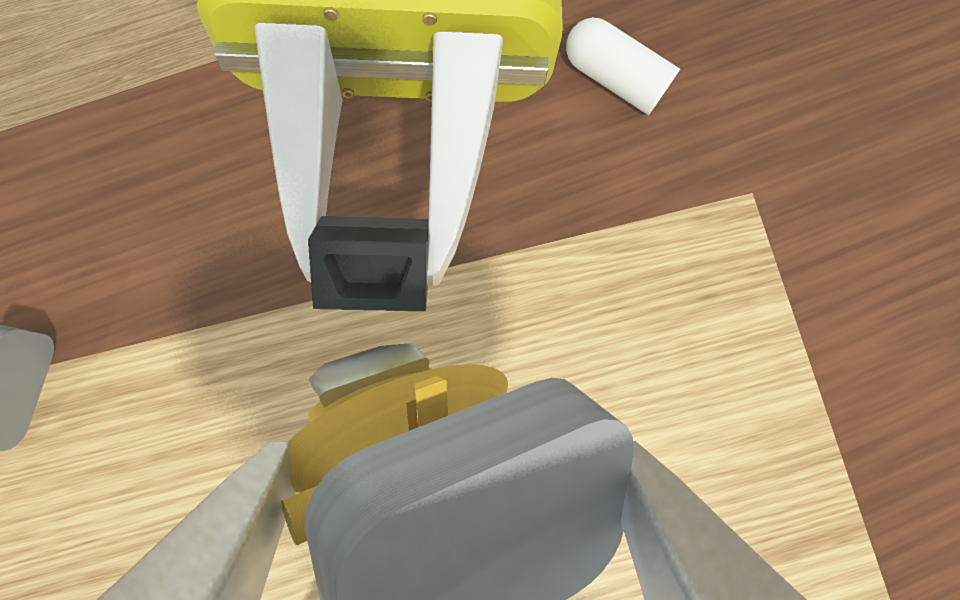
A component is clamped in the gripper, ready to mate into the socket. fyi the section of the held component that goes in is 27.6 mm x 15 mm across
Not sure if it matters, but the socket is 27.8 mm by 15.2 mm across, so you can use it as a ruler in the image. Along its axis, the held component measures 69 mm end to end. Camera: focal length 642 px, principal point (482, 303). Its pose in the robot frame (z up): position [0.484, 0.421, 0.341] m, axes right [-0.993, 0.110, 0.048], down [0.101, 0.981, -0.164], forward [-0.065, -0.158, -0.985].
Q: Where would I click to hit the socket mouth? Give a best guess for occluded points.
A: (368, 277)
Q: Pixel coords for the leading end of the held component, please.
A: (355, 369)
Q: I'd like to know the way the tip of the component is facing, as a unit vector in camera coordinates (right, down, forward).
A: [-0.52, -0.39, 0.76]
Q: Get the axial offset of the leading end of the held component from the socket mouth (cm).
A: 4.9 cm
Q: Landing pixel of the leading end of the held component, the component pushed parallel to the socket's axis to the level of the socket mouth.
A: (375, 289)
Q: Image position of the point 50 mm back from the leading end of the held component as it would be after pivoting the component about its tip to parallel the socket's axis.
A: (318, 512)
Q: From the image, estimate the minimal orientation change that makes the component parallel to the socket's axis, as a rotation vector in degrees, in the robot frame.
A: [3, 24, -17]
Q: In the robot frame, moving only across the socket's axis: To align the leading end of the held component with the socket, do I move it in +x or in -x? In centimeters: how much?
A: +x, 0.2 cm
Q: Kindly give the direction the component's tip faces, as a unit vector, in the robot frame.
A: [0.43, -0.56, -0.71]
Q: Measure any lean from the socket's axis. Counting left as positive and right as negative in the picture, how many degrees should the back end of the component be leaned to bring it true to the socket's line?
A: 28°
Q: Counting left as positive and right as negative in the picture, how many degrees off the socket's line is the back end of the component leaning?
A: -28°
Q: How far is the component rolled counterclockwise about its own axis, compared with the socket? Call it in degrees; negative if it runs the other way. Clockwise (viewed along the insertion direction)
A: +5
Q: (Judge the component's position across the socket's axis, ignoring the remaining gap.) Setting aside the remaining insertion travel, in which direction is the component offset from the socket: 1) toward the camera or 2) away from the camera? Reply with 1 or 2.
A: 2
